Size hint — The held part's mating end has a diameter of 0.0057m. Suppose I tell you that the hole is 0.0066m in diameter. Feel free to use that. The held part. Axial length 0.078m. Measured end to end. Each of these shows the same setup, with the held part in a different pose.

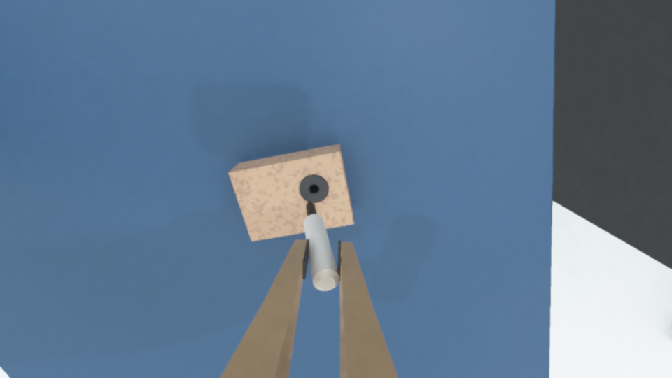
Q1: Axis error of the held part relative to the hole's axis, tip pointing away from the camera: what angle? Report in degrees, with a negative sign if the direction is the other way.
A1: -0.2
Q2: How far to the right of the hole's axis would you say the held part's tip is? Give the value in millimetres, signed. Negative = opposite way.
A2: -1.6
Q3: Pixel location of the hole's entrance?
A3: (313, 189)
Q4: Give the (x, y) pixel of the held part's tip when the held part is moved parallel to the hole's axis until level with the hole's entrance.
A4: (311, 189)
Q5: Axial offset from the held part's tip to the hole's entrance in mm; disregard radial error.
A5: 20.7 mm

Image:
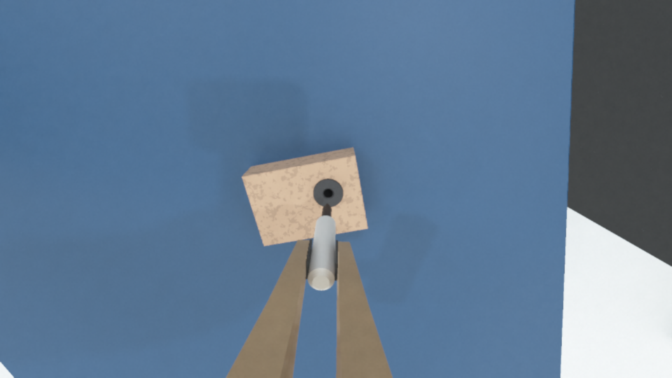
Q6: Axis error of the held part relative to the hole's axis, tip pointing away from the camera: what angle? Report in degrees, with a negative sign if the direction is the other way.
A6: 0.0
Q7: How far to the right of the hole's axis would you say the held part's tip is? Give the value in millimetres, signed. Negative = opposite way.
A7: 0.1
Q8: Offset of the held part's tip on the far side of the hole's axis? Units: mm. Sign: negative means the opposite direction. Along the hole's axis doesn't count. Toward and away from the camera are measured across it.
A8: 0.2
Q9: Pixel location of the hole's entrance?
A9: (328, 193)
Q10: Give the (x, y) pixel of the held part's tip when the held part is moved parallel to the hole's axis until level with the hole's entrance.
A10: (328, 194)
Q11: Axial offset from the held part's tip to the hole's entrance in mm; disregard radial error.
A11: 16.5 mm

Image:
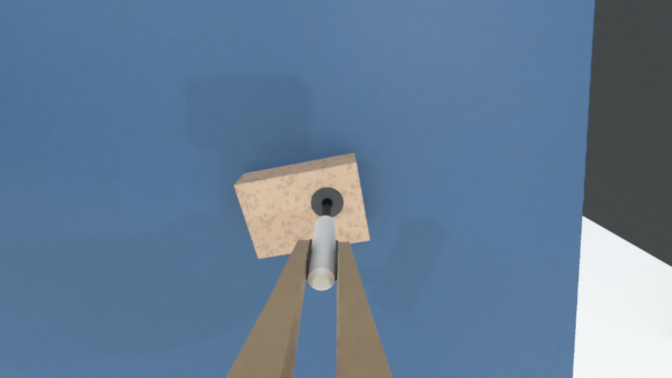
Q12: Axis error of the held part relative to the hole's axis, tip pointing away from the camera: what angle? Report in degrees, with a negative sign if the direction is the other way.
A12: 0.0
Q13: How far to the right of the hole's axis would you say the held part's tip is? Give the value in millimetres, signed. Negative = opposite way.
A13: 0.0
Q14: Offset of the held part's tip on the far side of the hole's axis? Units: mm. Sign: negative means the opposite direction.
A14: 0.0
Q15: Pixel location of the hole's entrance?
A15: (327, 203)
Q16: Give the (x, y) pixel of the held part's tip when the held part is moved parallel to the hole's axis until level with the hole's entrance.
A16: (327, 203)
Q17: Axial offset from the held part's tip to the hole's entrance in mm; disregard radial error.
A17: 0.1 mm

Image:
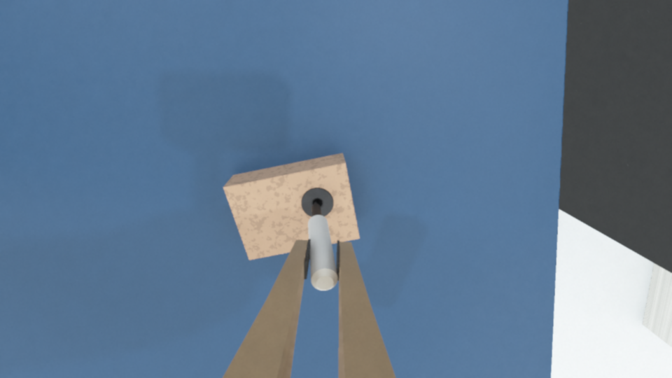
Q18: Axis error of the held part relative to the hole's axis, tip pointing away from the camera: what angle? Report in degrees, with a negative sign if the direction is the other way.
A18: -0.3
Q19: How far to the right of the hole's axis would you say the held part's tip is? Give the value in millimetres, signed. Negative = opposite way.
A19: -1.3
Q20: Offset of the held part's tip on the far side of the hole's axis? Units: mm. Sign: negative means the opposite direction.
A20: -2.0
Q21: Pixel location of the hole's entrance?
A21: (317, 203)
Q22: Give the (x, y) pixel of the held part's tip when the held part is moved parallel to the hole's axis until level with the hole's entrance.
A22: (315, 200)
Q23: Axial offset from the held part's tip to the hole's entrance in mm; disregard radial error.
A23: 2.7 mm

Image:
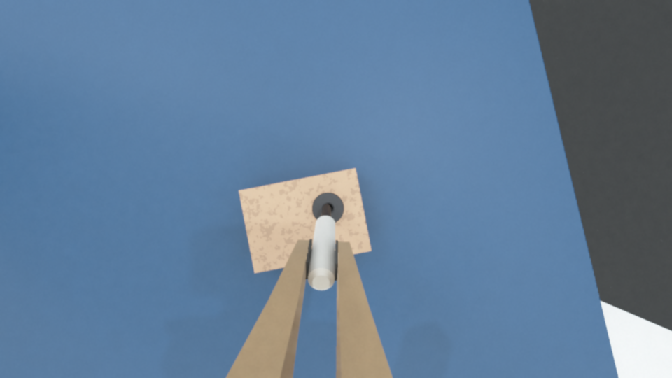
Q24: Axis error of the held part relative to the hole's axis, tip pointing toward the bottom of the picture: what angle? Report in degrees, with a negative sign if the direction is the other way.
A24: -20.8
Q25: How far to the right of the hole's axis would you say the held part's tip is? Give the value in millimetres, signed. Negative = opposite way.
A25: -0.4
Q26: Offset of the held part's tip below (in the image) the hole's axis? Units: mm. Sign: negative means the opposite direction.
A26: -3.3
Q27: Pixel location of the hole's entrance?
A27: (328, 208)
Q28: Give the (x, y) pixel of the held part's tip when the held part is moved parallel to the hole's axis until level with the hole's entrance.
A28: (327, 203)
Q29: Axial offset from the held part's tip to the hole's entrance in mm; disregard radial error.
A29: Hard to tell when looking along the axis: roughly 0 to 13 mm. A look from the side would settle it.

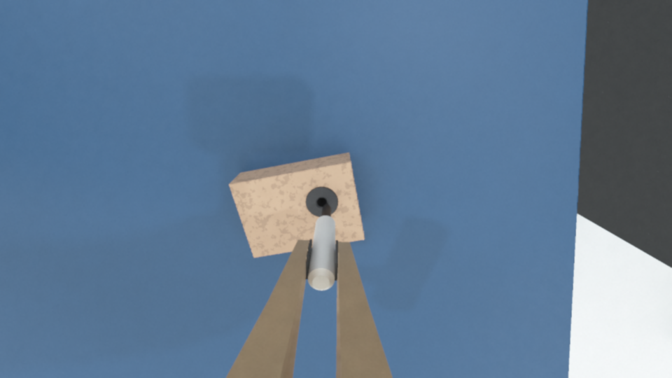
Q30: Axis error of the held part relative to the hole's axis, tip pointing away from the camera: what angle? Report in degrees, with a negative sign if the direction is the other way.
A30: 0.0
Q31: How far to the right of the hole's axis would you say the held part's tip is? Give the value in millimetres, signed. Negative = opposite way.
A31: 3.4
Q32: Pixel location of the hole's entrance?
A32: (321, 202)
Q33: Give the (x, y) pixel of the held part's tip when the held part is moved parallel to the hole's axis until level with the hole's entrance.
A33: (327, 202)
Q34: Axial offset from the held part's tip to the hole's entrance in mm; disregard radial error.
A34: 1.2 mm

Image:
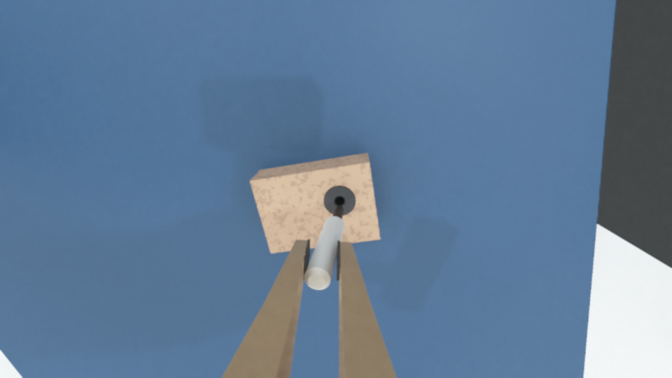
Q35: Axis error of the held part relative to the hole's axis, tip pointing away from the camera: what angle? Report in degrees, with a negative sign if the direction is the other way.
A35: 0.0
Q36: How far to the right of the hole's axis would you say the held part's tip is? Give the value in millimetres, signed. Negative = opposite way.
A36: 1.3
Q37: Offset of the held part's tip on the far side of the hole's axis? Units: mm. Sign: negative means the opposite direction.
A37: 0.2
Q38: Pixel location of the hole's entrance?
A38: (339, 201)
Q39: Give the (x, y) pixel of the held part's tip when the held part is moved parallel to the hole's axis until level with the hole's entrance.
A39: (341, 202)
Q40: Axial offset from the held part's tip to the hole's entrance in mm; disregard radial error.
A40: 4.7 mm
